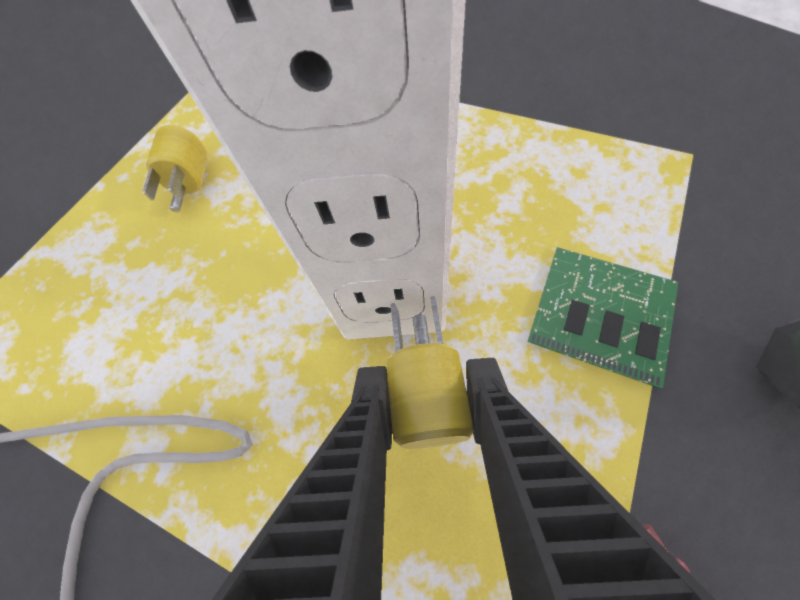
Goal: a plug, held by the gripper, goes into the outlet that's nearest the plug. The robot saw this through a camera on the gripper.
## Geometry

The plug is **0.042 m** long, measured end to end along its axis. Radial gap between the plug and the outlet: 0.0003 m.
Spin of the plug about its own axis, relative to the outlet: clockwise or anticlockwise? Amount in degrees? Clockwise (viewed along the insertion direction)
6° anticlockwise
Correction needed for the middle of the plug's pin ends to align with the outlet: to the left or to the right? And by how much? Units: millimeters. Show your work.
Tip at [416, 309], outlet at [381, 303]
Gap along the axis ≈ 2.9 mm
Pushed straight in, it lands at [415, 301]
Its miss has a component of 34.2 px to the right
Scale that way ≈ 2.97 px/mm
Offset = 34.2 / 2.97 = 11.5 mm
Answer: 11.5 mm left
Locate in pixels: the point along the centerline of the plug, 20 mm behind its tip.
[424, 367]
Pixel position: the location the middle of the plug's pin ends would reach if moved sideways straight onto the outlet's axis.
[381, 311]
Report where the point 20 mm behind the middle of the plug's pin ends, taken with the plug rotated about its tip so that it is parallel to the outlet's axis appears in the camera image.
[420, 367]
